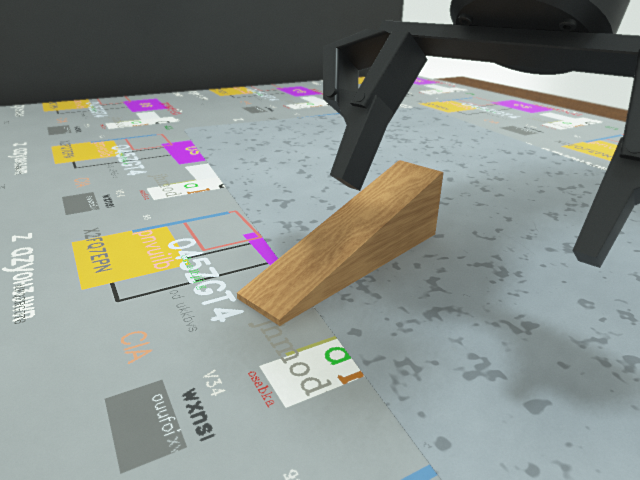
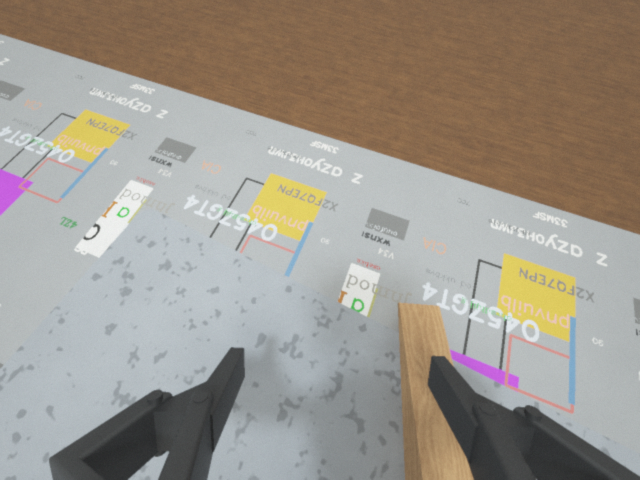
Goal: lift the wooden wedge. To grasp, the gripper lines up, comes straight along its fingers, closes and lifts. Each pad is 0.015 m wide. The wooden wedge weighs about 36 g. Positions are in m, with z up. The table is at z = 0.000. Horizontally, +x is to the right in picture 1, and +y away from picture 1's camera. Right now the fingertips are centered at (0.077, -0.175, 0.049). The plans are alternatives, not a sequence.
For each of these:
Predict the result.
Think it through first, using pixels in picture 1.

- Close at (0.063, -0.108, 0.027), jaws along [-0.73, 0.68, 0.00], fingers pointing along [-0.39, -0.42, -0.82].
Open fingertips: (317, 178) and (458, 225)
Their height above the table: 0.027 m
Way in: clear.
The fingers overlap it by 0.008 m from their tips.
Width at the pads: 0.026 m
Once gripped, the pads press on it head-on.
Weight: about 36 g
Center of mass: (370, 229)
The pads can hold that.
Answer: It's held firmly, and lifts cleanly.

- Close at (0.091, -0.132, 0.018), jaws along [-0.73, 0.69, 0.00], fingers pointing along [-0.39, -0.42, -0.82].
Open fingertips: (372, 211) and (539, 272)
Their height above the table: 0.018 m
Way in: a finger hits the wooden wedge at (396, 176).
Answer: A finger hits the wooden wedge on the way in.

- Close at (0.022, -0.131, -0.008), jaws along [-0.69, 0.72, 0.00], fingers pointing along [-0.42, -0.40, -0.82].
Open fingertips: (244, 253) and (361, 325)
Their height above the table: -0.008 m
Way in: a finger hits the table at (265, 231).
Answer: A finger hits the table on the way in.

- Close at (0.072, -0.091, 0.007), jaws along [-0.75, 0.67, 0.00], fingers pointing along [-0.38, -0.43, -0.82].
Open fingertips: (332, 200) and (463, 246)
Their height above the table: 0.007 m
Way in: clear.
The fingers overlap it by 0.032 m from their tips.
Width at the pads: 0.026 m
Once gripped, the pads press on it head-on.
Weight: about 36 g
Center of mass: (370, 229)
The pads can hold that.
Answer: It's held firmly, and lifts cleanly.

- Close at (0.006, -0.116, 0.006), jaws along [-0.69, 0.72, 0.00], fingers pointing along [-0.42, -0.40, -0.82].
Open fingertips: (217, 217) and (324, 276)
Their height above the table: 0.006 m
Way in: a finger hits the wooden wedge at (352, 241).
Answer: A finger hits the wooden wedge on the way in.

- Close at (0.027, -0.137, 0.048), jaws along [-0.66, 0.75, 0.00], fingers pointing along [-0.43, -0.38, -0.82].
Open fingertips: (248, 154) and (380, 210)
Their height above the table: 0.048 m
Way in: clear.
Between the pads: nothing. They close 0.036 m to the side of it.
Answer: The fingers miss it, and close on air.
